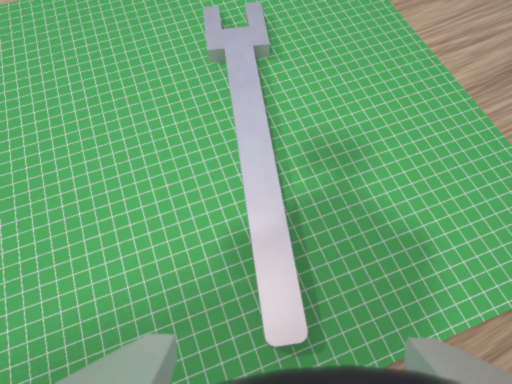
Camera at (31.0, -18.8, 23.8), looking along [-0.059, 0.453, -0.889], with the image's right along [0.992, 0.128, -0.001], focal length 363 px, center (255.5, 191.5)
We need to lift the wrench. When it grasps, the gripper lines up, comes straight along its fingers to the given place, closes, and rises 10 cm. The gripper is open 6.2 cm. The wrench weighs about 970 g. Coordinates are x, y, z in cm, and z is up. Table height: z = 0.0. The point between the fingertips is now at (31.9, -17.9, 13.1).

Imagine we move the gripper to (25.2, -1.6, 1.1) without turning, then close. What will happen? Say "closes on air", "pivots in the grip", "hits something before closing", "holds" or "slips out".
hits something before closing

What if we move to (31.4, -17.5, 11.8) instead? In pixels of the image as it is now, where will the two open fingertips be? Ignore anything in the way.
(174, 332) and (375, 335)

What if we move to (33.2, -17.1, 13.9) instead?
(226, 318) and (465, 321)

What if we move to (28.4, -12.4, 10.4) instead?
(137, 196) and (286, 198)
